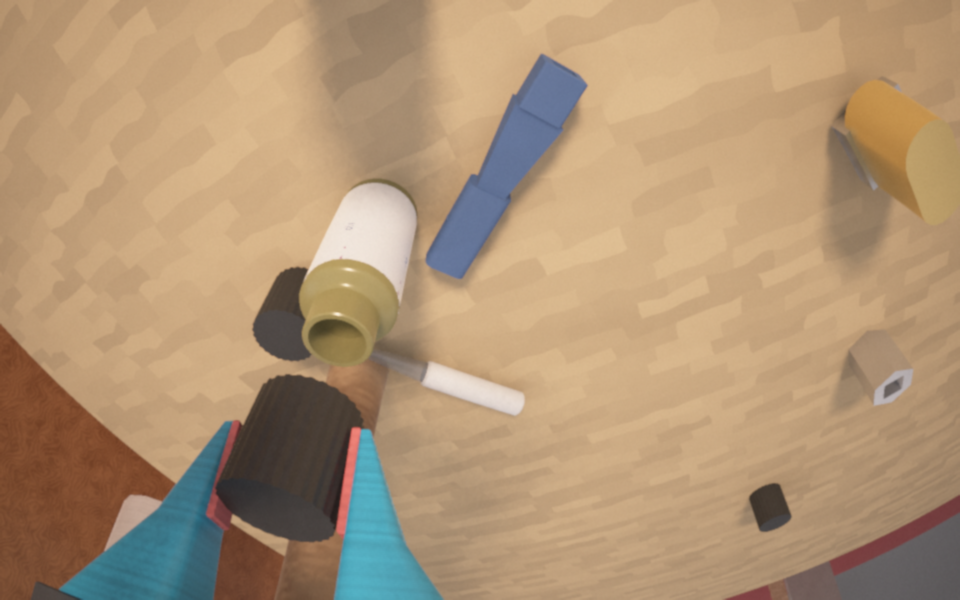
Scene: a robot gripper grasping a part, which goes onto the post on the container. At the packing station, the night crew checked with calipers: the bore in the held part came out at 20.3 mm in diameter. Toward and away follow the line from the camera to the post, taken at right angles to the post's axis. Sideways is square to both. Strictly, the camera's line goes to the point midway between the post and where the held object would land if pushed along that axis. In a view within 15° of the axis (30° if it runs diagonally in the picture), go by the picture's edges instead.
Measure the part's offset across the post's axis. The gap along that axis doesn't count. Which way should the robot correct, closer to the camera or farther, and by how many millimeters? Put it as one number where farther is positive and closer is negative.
-4.8 mm

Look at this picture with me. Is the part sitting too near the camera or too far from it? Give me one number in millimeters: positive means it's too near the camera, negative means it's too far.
-4.8 mm

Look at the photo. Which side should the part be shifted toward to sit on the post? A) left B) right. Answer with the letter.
B

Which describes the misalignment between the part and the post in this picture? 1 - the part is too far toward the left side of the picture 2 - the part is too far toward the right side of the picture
1

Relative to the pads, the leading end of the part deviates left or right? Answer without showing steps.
right

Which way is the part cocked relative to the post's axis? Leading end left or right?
right

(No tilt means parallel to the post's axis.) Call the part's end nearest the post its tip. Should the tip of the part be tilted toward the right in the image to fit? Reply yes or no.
no

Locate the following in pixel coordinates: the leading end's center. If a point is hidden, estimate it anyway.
(310, 412)

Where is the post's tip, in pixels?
(337, 341)

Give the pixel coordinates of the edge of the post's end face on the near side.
(345, 316)

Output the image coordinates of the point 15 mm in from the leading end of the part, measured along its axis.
(290, 465)

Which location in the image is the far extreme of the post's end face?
(329, 365)

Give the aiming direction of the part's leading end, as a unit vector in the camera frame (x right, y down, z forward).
[0.08, -0.61, 0.79]

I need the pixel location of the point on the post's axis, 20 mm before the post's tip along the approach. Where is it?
(319, 401)

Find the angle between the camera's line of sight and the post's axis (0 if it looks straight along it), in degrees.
45°

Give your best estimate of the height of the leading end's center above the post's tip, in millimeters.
20.2 mm

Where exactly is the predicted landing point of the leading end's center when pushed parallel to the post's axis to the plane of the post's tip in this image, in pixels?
(328, 352)
